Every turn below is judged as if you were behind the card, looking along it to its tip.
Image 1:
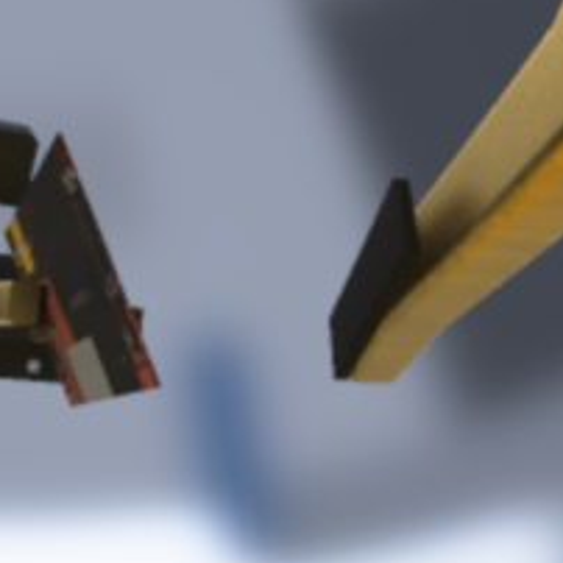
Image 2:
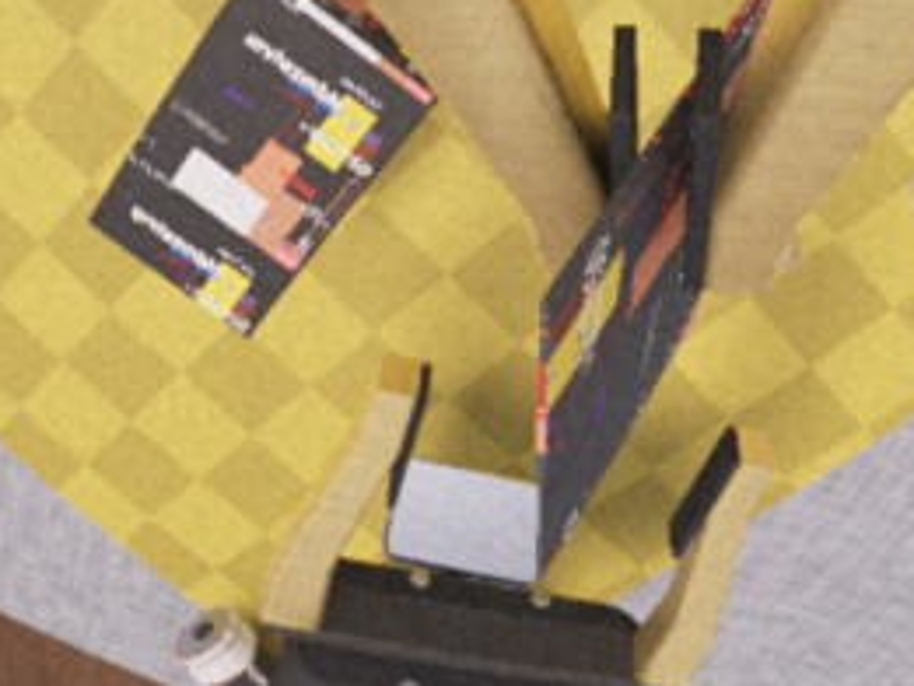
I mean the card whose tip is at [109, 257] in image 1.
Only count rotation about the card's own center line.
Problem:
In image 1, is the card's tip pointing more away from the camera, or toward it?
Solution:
Toward

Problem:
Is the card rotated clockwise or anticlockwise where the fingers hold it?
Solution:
Clockwise

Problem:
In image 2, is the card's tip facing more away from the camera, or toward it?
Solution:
Away
